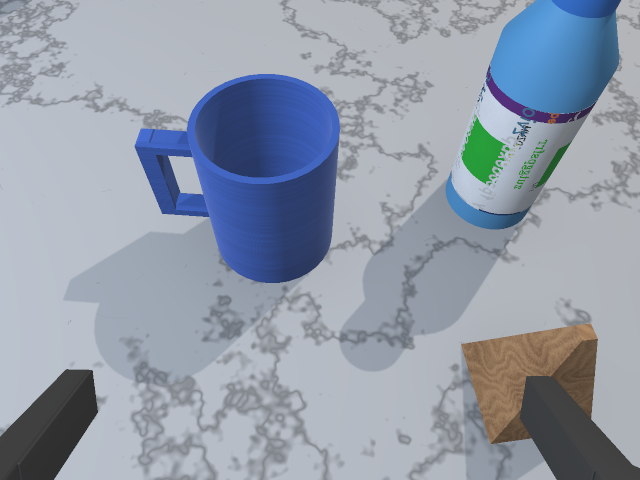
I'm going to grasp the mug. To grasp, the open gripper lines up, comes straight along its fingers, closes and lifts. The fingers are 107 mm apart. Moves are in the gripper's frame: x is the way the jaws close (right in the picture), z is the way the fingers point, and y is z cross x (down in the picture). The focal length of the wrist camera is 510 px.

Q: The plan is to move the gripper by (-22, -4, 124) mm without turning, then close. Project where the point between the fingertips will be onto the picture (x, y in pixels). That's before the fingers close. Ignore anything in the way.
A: (266, 234)

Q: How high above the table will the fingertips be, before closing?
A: 53 mm

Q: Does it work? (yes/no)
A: no

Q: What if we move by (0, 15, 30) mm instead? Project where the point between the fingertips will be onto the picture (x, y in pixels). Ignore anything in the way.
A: (310, 379)

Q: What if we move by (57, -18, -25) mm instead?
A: (601, 397)

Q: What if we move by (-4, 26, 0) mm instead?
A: (293, 477)

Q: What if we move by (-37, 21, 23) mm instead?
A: (187, 407)

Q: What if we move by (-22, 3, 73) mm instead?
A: (254, 288)

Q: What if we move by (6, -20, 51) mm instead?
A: (330, 253)

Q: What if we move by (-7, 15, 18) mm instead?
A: (285, 402)
